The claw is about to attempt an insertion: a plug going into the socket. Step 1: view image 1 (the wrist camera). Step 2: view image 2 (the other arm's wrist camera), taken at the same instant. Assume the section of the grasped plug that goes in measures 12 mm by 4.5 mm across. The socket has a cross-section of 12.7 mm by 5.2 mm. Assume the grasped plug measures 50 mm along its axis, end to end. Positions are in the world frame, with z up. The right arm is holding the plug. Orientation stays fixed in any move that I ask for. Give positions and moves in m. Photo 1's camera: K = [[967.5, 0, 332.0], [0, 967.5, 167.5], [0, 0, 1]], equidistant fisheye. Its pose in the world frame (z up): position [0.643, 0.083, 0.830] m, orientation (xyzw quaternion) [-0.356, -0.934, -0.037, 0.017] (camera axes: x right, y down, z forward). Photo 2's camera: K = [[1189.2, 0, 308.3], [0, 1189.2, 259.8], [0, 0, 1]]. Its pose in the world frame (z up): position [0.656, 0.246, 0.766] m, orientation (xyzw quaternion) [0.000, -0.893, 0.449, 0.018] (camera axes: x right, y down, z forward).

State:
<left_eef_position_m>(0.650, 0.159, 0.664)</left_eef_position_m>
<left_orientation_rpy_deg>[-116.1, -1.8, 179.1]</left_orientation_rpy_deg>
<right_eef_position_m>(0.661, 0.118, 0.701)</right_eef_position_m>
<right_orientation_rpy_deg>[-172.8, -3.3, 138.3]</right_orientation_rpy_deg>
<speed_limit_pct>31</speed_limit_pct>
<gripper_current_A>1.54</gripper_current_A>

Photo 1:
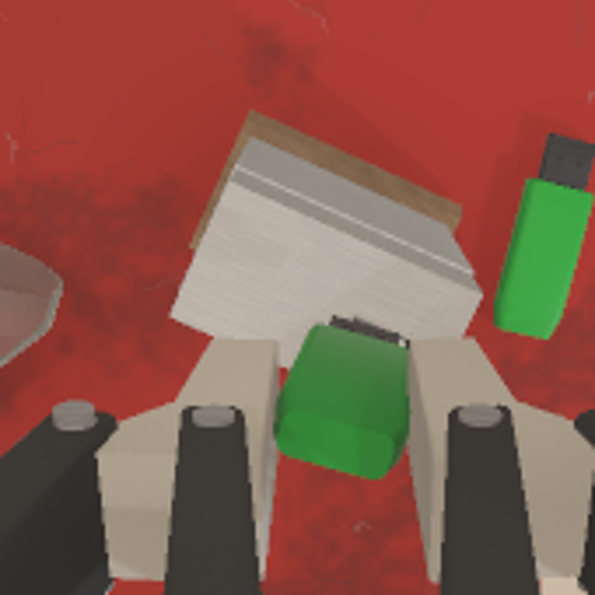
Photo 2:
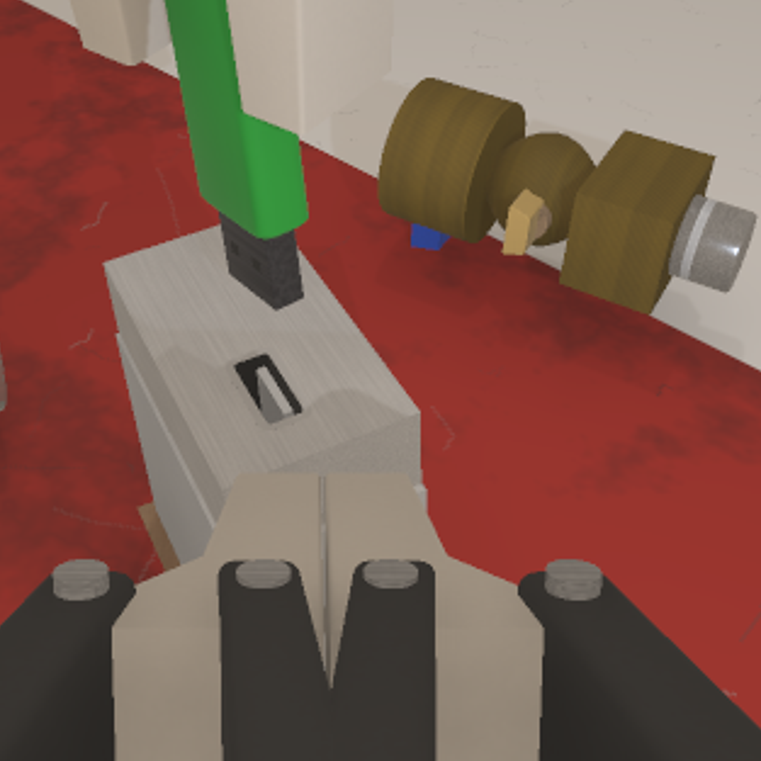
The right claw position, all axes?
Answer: (0.661, 0.118, 0.701)

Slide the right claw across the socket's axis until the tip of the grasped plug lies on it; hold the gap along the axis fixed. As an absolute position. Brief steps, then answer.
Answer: Now at (0.661, 0.118, 0.701)
Move by (0.001, 0.006, 0.000)
x: 0.661 + 0.001 = 0.662
y: 0.118 + 0.006 = 0.124
z: 0.701 + 0.000 = 0.701
So: (0.662, 0.124, 0.701)
